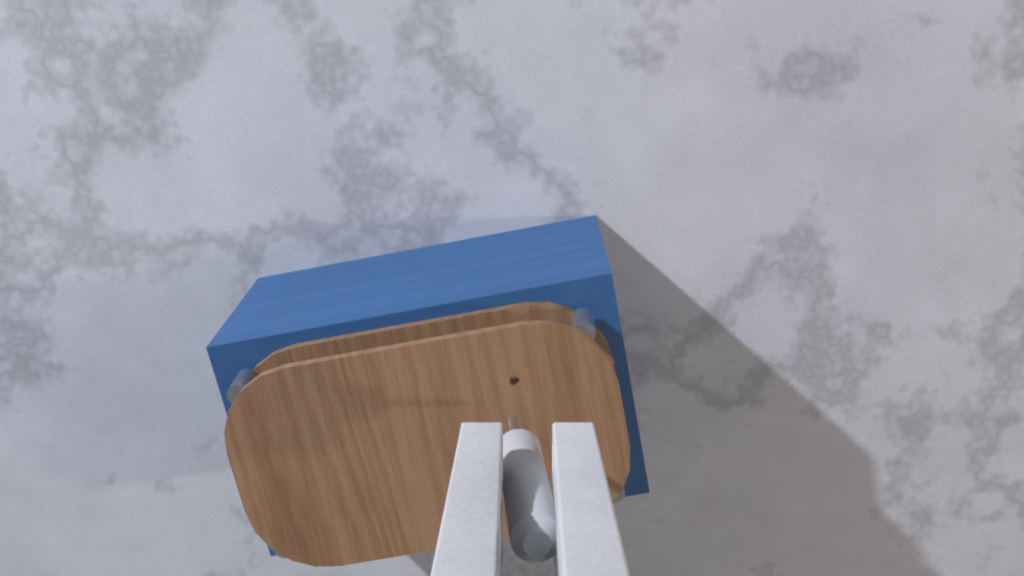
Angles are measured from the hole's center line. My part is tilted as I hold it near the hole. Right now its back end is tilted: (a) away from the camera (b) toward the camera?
b
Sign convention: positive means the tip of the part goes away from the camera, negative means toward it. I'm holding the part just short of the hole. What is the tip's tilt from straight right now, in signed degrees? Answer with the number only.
5
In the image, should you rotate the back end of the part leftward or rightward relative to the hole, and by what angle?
Leftward, 4°
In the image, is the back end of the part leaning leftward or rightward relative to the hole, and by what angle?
Rightward, 4°
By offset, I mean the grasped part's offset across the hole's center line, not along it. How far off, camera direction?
4.7 mm too far from the camera.
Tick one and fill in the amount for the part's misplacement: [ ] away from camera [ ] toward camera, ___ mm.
Away from camera, 4.7 mm
